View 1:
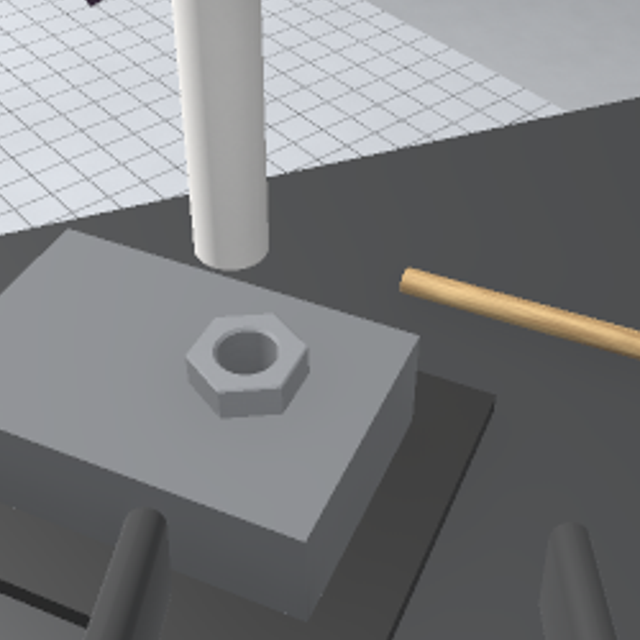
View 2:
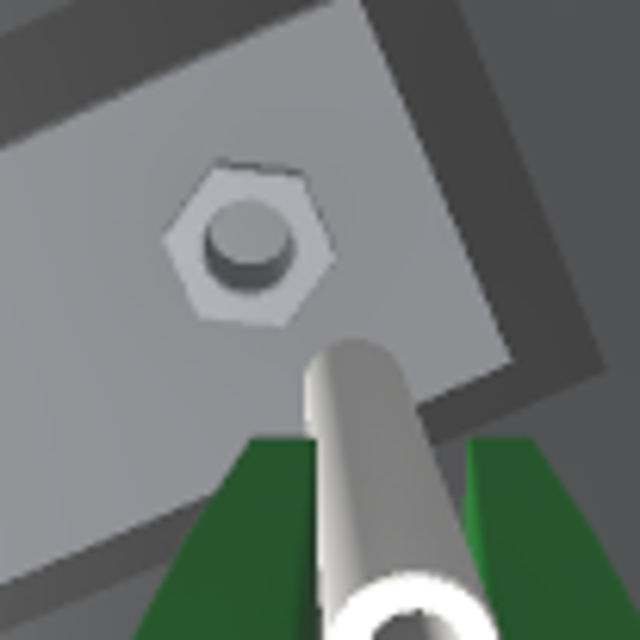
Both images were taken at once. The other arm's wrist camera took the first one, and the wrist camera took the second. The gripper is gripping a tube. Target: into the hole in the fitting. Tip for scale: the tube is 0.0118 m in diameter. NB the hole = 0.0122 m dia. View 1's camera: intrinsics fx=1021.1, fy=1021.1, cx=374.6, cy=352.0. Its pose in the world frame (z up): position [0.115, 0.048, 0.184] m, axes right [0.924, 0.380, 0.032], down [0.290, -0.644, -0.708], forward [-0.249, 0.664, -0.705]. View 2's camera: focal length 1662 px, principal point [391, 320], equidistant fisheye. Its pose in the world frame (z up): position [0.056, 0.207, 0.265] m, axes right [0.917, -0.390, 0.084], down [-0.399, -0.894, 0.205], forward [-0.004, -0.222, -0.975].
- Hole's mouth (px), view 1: [247, 350]
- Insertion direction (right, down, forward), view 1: [-0.03, 0.71, 0.71]
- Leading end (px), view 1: [231, 247]
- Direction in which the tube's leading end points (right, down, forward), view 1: [-0.05, 0.73, 0.68]
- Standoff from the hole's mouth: 38.6 mm
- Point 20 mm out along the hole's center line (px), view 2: [250, 274]
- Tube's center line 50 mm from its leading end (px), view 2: [382, 513]
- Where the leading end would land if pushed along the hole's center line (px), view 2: [337, 320]
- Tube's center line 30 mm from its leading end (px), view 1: [221, 75]
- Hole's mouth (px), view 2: [250, 248]
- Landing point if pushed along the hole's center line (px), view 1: [245, 408]
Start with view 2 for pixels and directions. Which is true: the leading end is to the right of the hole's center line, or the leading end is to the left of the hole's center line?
Right
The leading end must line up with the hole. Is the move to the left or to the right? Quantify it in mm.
Left, 11.8 mm
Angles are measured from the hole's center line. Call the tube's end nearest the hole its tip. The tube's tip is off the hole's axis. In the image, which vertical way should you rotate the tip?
Up
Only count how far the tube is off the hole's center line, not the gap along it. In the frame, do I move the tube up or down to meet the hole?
up
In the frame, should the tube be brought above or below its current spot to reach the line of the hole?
Above
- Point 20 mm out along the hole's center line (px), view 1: [241, 272]
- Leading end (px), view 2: [354, 389]
